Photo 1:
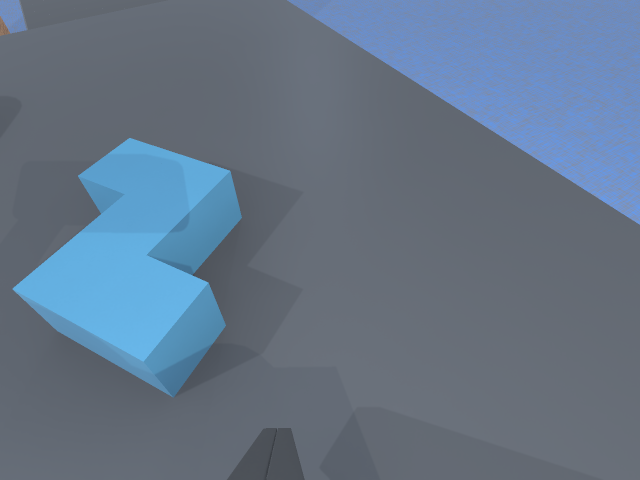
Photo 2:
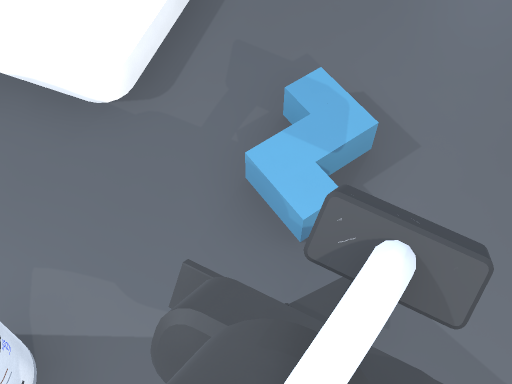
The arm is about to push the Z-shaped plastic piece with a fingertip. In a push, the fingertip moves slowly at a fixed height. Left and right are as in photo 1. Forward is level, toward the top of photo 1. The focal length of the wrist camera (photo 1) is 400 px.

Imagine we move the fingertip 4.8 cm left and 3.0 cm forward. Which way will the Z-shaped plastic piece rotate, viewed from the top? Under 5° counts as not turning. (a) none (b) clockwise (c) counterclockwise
b

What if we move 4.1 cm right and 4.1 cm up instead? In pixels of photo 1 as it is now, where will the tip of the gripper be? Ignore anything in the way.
(485, 394)
